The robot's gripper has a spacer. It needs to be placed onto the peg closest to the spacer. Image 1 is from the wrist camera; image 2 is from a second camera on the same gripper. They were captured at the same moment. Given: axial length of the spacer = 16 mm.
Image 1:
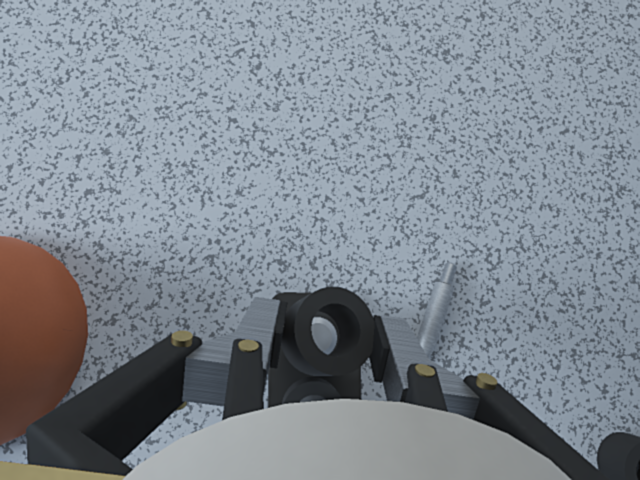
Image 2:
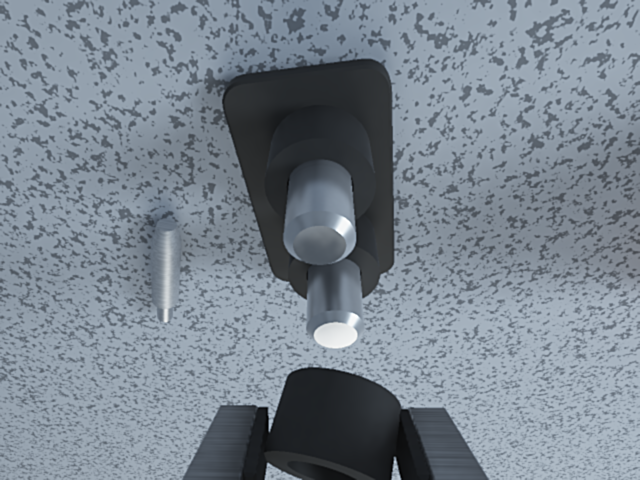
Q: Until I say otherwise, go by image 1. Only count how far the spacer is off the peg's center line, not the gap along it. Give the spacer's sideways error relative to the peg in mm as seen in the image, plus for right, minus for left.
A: -1.1 mm

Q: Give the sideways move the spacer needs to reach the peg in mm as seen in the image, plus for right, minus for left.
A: +1.1 mm

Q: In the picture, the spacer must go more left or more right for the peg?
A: More right

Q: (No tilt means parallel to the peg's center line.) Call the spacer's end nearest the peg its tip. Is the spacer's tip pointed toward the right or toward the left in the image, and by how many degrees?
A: Toward the left, 15°

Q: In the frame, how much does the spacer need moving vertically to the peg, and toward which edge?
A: 1.1 mm, toward the bottom edge

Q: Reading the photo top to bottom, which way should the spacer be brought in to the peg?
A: Toward the bottom

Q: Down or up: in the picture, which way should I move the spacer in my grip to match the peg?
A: down

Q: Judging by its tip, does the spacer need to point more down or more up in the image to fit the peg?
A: up

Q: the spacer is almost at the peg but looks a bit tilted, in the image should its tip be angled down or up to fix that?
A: its tip should be angled up.
